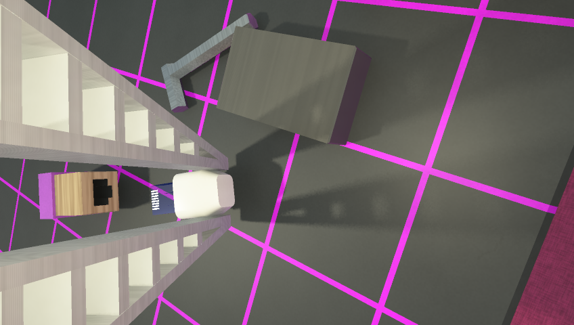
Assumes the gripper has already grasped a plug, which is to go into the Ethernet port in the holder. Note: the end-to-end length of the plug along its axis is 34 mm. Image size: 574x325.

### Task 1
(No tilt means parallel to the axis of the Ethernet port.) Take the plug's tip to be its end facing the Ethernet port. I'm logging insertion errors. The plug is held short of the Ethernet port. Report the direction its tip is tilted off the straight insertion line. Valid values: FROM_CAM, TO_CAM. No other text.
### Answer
TO_CAM
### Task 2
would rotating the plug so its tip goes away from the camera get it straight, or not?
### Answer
yes
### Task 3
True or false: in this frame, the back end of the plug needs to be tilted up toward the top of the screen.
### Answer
False
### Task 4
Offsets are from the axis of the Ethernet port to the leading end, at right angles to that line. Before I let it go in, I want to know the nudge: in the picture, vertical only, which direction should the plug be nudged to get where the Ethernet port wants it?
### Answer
Up
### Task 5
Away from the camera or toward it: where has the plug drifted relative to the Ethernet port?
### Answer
Toward it
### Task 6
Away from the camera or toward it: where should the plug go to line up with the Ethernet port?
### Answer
Away from it
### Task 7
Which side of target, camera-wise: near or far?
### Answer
Near.
